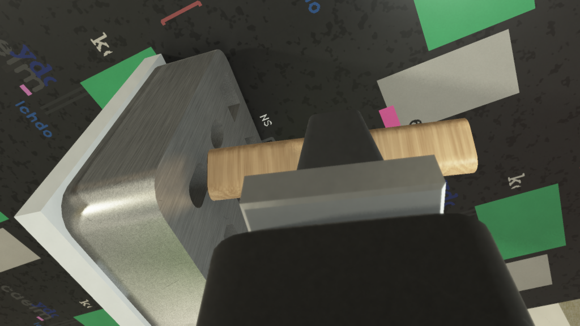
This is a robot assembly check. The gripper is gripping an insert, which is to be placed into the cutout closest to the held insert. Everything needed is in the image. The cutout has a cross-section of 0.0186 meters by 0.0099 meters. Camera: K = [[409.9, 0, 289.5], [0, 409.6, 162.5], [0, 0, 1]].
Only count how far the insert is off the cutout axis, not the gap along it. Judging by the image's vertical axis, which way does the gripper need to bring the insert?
Down
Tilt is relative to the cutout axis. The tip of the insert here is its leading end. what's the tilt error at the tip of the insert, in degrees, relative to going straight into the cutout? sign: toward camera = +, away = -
+5°
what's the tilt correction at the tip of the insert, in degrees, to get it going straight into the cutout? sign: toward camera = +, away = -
-5°
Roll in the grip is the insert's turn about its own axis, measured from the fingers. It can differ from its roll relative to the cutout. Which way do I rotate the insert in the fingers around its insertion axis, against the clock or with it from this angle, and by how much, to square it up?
With the clock, 31°
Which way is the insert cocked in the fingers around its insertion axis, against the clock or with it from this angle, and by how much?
Against the clock, 31°
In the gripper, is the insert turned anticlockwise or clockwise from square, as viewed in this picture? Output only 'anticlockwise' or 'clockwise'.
anticlockwise
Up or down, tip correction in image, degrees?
Down 5°
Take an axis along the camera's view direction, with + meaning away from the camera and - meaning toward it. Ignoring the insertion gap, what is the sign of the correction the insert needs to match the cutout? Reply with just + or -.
-
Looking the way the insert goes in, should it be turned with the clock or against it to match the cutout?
With it
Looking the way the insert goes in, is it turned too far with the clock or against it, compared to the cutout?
Against it
